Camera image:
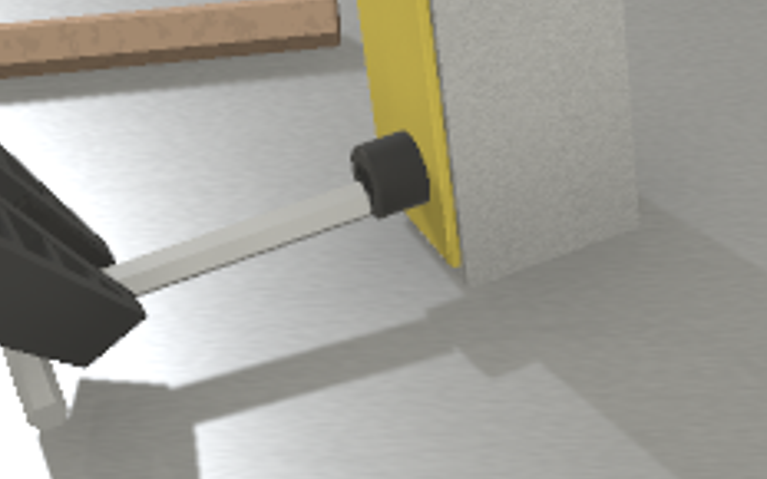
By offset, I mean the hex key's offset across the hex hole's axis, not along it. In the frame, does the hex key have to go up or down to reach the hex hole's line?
It has to go up in the frame.
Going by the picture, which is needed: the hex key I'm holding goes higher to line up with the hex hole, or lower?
higher
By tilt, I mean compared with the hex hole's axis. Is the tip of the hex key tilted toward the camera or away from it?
toward
